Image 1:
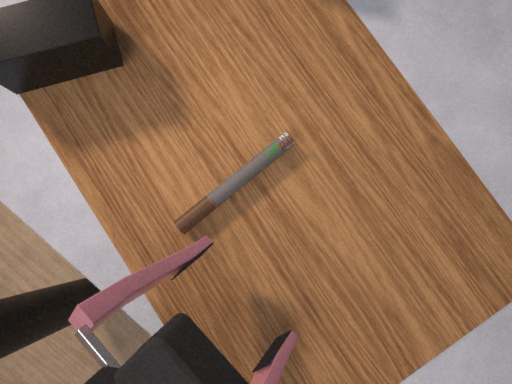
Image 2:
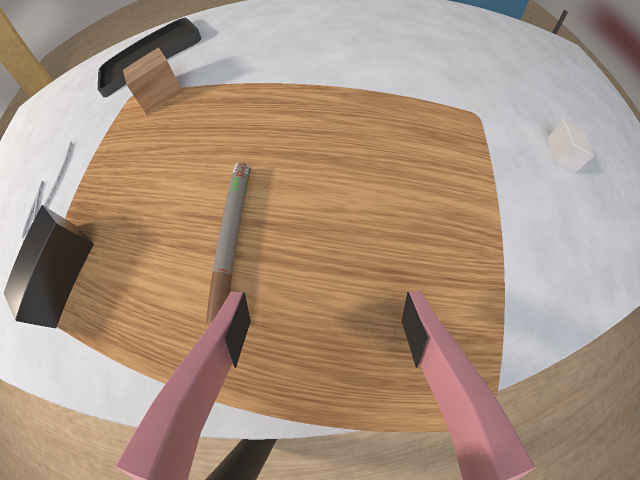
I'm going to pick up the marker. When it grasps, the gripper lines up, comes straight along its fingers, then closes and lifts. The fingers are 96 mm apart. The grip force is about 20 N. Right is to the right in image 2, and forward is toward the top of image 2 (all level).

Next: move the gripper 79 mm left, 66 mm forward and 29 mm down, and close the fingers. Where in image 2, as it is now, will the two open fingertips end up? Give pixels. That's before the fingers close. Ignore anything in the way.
(176, 228) and (285, 226)

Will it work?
Yes.

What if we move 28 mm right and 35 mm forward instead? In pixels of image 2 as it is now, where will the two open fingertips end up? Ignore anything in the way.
(293, 252) and (438, 251)

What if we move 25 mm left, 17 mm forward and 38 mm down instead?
(231, 289) and (356, 290)

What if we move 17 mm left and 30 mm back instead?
(220, 353) and (378, 357)

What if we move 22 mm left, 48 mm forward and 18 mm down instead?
(231, 243) and (362, 243)

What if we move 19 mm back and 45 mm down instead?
(263, 337) and (389, 337)

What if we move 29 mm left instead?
(205, 305) and (357, 308)
